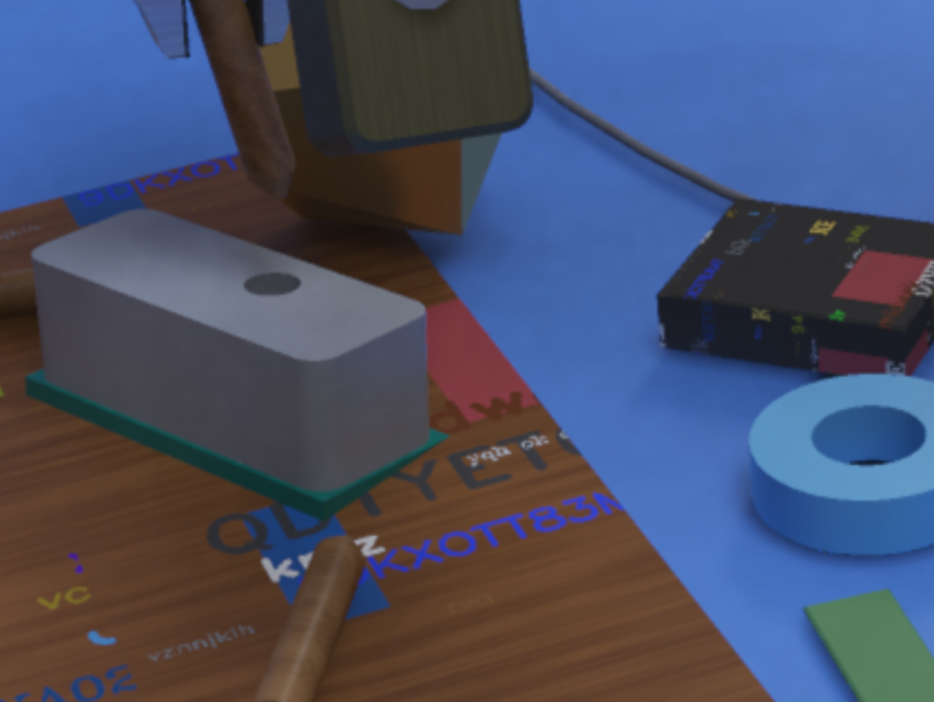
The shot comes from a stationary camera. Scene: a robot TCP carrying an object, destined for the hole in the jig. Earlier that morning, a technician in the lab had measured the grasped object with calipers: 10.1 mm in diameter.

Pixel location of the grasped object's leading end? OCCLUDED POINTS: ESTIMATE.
(279, 196)
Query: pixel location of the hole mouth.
(272, 284)
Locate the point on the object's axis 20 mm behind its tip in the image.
(250, 106)
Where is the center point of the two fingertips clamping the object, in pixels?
(218, 45)
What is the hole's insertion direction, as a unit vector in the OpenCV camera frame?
[0.04, 0.87, 0.49]
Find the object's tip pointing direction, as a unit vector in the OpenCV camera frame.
[0.26, 0.80, 0.54]
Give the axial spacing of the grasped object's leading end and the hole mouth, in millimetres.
19
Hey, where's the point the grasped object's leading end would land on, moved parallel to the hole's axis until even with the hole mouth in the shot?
(285, 288)
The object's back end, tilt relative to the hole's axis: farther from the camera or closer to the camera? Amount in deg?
4.0° closer
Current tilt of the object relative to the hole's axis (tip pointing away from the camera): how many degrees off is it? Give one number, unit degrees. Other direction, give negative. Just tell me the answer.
4.0
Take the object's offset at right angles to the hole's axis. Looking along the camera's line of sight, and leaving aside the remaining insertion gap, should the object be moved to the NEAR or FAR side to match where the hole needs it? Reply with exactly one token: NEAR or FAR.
FAR
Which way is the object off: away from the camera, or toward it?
toward
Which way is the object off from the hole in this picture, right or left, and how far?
Right, 3 mm
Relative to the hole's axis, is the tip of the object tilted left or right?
Right
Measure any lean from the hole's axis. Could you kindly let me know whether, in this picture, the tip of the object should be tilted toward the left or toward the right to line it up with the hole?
The tip should be tilted toward the left.
